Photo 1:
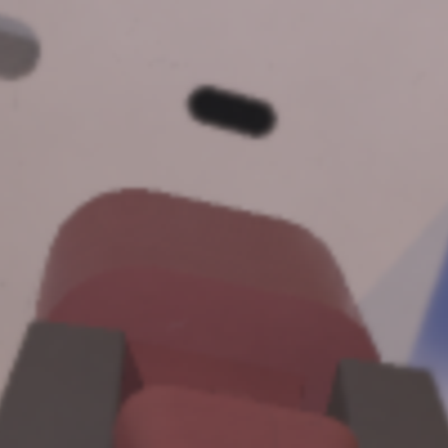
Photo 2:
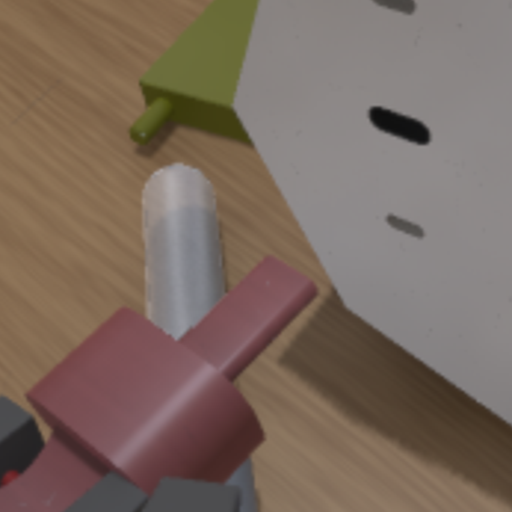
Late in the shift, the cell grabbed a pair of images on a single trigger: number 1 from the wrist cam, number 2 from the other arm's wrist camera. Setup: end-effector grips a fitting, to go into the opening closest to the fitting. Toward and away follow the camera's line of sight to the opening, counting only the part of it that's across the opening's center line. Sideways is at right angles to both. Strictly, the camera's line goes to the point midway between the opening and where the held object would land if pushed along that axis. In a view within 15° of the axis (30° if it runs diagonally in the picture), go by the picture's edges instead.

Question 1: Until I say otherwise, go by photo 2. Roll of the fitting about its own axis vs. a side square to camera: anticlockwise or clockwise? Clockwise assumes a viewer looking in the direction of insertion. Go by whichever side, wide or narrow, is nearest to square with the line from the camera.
anticlockwise

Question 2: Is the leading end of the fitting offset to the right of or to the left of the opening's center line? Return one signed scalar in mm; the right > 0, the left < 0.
2

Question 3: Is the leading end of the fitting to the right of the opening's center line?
yes

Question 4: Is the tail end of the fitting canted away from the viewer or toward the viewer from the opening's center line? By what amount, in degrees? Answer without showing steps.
8 degrees away

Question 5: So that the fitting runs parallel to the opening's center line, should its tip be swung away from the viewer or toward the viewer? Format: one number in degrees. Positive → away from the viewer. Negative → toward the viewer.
8

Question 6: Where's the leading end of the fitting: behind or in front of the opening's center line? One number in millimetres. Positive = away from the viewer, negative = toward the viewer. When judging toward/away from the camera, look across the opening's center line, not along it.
-2

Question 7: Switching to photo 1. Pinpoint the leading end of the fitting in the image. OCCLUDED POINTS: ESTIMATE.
(177, 218)

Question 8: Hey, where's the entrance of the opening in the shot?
(231, 111)

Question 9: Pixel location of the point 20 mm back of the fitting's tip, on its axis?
(194, 332)

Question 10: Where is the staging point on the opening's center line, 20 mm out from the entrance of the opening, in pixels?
(215, 184)

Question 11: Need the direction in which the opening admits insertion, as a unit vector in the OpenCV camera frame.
[0.08, -0.24, 0.97]

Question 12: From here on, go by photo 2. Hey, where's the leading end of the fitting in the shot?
(293, 274)

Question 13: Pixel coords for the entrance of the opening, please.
(399, 125)

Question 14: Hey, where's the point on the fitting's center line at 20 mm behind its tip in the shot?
(163, 402)

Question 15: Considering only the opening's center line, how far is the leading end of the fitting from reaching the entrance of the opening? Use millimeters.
28 mm

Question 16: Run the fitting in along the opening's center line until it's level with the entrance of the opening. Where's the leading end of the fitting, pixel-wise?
(414, 128)

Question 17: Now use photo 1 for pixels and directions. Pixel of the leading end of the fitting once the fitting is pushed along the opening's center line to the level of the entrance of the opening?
(207, 110)

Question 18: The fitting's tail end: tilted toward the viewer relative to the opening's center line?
yes

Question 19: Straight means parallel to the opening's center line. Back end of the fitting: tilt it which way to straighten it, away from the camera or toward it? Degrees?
Away from the camera, 4°
